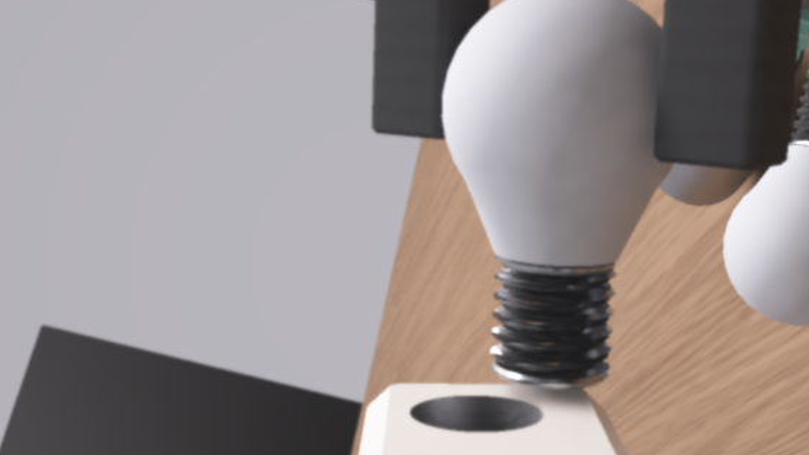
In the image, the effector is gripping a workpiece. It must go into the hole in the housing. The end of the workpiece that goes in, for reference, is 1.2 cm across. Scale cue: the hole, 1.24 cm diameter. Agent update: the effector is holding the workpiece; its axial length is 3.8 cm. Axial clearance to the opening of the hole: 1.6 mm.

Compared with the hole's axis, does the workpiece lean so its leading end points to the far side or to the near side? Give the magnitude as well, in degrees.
far side, 1°
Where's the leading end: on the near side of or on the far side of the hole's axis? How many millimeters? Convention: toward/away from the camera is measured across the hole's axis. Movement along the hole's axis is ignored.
far side, 9.0 mm
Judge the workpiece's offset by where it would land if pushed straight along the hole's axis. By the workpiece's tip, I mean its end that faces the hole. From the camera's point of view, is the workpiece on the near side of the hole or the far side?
The far side.
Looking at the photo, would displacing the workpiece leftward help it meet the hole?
Yes
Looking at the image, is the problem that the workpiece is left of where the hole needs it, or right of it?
It's right of it.
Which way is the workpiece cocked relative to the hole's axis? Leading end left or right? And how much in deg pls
left, 2°
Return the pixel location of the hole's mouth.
(476, 412)
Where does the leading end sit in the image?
(549, 373)
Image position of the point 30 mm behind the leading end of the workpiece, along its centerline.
(566, 66)
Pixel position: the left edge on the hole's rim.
(409, 410)
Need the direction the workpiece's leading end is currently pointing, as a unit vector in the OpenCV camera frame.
[-0.03, 0.98, 0.19]
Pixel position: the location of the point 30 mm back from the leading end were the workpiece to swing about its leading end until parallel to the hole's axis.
(556, 66)
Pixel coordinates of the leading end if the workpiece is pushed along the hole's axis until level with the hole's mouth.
(549, 389)
